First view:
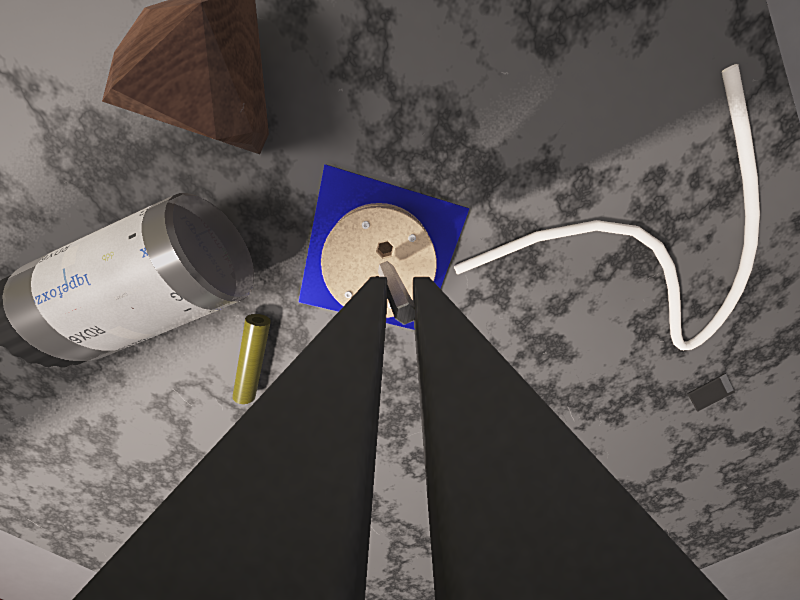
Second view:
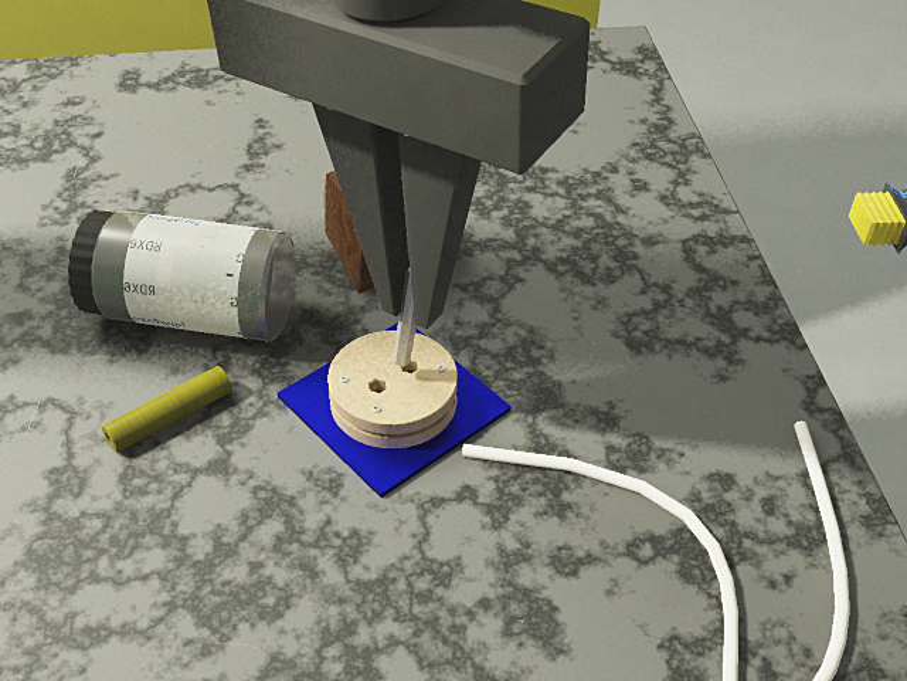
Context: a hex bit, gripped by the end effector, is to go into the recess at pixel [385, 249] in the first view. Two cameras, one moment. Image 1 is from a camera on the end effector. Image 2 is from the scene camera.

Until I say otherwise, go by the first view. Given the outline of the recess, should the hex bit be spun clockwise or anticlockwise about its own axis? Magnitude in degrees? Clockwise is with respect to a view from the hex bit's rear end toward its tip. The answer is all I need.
Clockwise, 6°
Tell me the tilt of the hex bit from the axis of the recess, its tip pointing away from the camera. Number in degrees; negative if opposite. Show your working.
Tip at (385, 268)
50 mm back along its center line: (401, 304)
If it were straight, that would be at (385, 310)
The difference has a component of 5.5 px nearer to the camera
At about 2.43 px/mm, that's 5.5 / 2.43 = 2.3 mm
Its rear end leans asin(2.3 / 50) = 3° that way, so its tip points further from the camera
Answer: +3
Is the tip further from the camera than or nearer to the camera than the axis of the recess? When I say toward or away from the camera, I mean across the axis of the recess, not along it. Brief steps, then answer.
The first view: tip at (385, 268), recess at (385, 249)
The second view: tip at (401, 360), recess at (410, 365)
Let g be the gap along the axis, d the offset away from the first view's camera, and s the offset to the right in the first view
s ≈ 0.1 mm
In the first view it looks 9.6 mm out along the axis: 0.26 g + 0.97 d = 9.6
In the second view it looks 2.5 mm out along the axis: 0.69 g - 0.58 d - 0.42 s = 2.5
Solving: g = 9.8 mm, d = 7.3 mm
Answer: Further
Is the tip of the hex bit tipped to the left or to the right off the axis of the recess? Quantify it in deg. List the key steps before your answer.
Tip at (385, 268)
50 mm back along its center line: (401, 304)
If it were straight, that would be at (385, 310)
The difference has a component of 16.3 px to the right
At about 2.68 px/mm, that's 16.3 / 2.68 = 6.1 mm
Its rear end leans asin(6.1 / 50) = 7° that way, so its tip points to the left
Answer: Left, 7°
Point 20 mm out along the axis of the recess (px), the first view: (385, 260)
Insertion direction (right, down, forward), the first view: [-0.04, -0.40, 0.91]
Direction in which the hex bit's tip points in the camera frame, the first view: [-0.16, -0.36, 0.92]
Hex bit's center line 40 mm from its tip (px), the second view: (411, 301)
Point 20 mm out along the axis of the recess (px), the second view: (409, 336)
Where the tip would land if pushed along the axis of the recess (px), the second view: (401, 374)
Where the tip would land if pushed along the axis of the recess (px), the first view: (385, 262)
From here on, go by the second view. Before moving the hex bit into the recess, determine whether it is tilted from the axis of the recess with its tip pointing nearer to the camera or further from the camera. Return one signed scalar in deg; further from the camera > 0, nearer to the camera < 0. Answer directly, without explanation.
+2
